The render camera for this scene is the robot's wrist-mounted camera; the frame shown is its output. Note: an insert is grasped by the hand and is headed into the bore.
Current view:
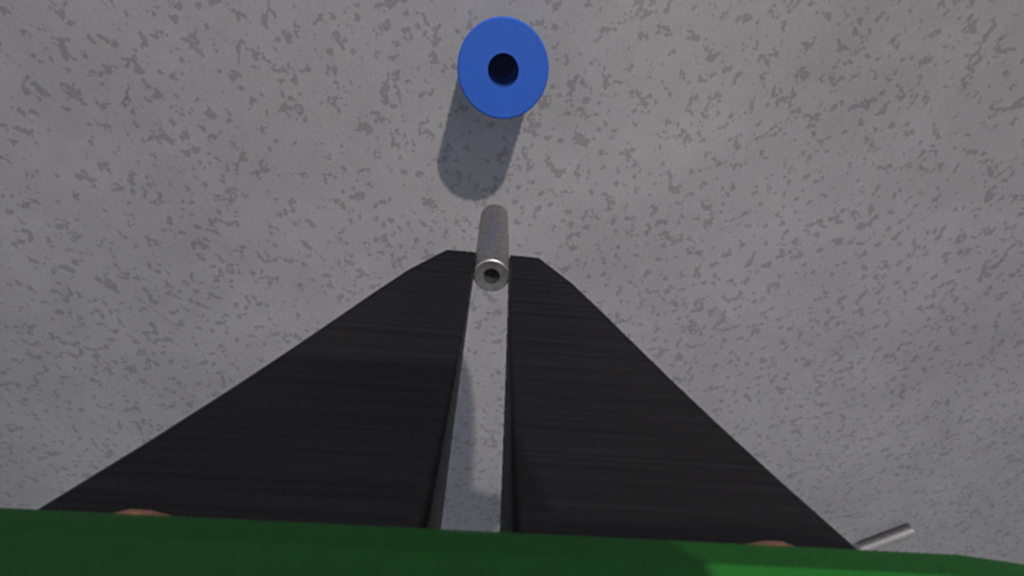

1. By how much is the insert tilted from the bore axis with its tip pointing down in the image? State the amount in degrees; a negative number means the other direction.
0

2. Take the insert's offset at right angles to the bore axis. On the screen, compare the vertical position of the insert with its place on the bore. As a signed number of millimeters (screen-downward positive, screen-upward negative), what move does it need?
-31.7 mm

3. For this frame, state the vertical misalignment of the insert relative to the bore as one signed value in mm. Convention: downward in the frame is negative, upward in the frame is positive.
-31.7 mm

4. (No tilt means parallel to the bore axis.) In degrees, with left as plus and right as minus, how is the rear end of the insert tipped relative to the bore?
+2°

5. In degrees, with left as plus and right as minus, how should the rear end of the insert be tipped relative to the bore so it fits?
-2°
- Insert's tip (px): x=494, y=217
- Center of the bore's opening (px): x=503, y=70
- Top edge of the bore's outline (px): x=503, y=52
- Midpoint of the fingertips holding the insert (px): x=492, y=260
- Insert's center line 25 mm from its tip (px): x=492, y=264
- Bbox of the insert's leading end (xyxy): [480, 204, 508, 230]
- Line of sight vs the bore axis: 5°
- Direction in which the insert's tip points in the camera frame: [-0.02, -0.52, 0.85]

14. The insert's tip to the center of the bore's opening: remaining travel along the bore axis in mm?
Unclear when looking along the axis: about 4 to 16 mm. A look from the side would settle it.
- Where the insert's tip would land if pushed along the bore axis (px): x=494, y=203
